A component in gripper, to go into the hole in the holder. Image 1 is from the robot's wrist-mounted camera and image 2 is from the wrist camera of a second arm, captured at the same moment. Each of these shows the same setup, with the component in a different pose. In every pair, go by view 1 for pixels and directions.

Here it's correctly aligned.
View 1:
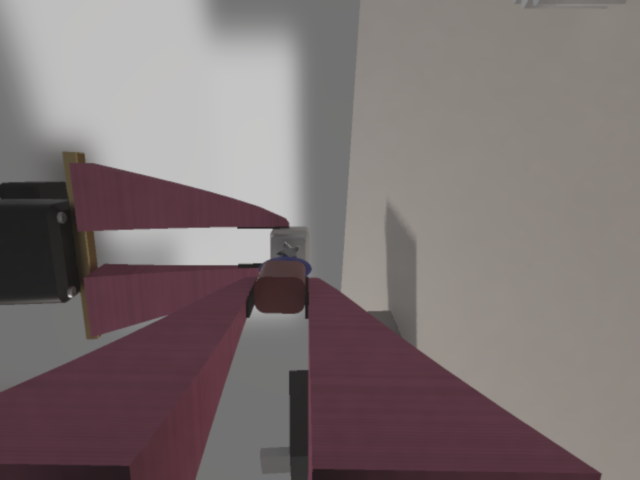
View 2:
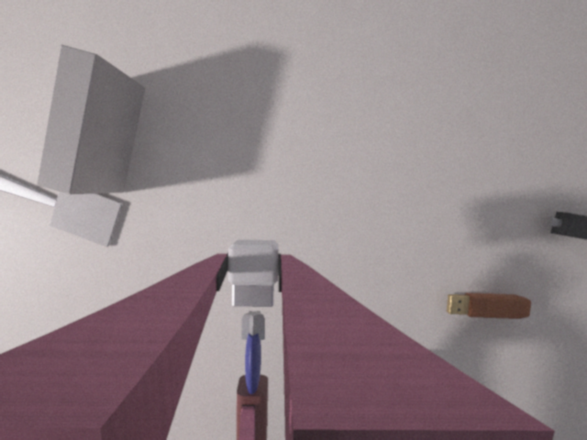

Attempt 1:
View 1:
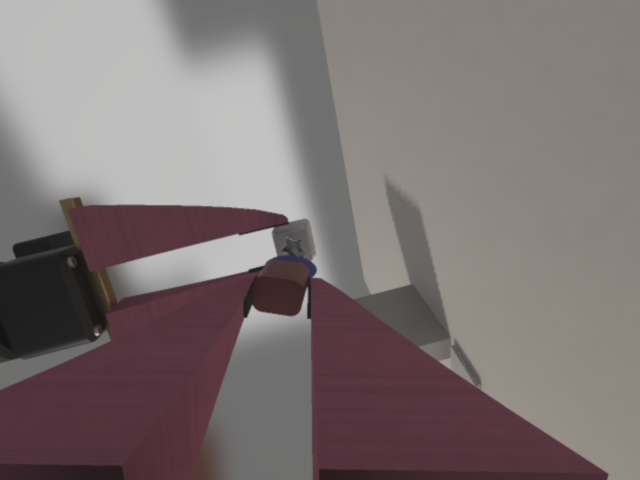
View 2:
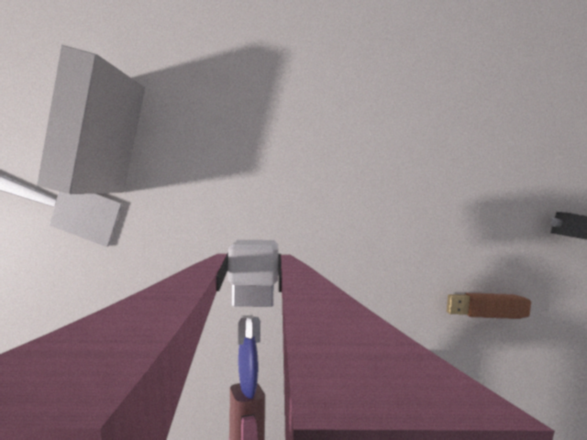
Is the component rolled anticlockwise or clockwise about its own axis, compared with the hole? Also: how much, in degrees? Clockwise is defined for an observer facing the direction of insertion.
18.9° clockwise
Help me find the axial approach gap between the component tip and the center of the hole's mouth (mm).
7.3

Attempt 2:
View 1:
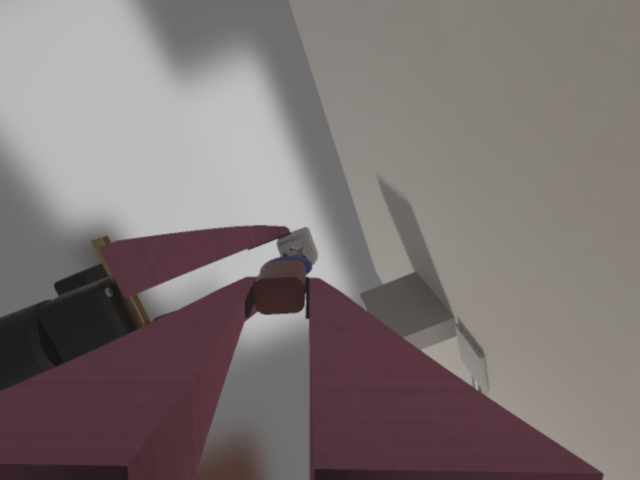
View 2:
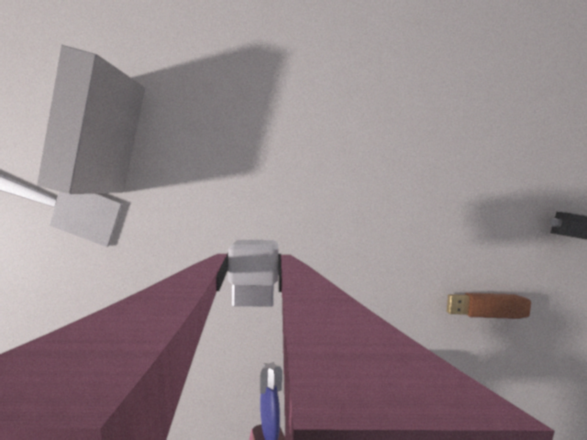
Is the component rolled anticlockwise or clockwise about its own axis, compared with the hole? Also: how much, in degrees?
15.9° clockwise
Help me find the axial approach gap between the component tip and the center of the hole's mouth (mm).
27.6

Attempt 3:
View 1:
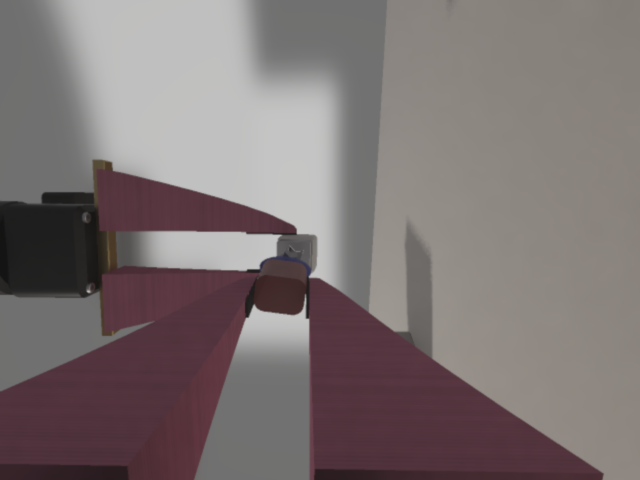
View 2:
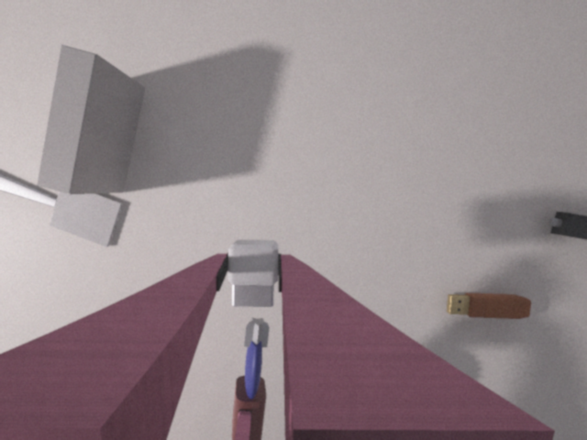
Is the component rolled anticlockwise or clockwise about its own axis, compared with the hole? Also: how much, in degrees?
6.8° clockwise
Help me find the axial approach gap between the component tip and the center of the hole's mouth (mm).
8.1

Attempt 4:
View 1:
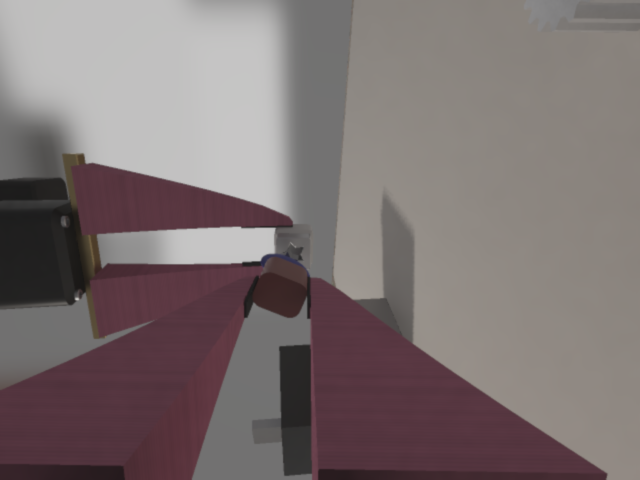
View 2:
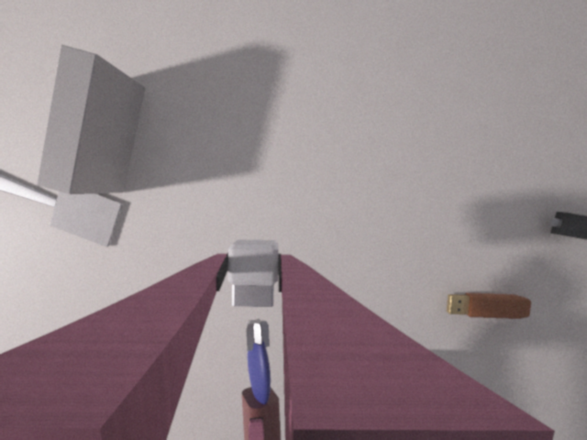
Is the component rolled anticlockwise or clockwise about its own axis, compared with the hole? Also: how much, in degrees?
21.7° clockwise
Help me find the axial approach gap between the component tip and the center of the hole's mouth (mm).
7.8
